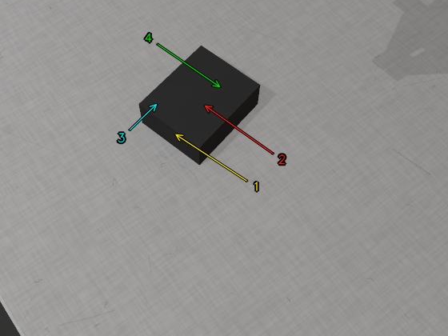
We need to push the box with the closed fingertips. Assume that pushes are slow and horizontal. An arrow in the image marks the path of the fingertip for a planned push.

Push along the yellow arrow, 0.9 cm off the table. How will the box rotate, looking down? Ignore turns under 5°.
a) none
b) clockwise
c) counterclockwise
b
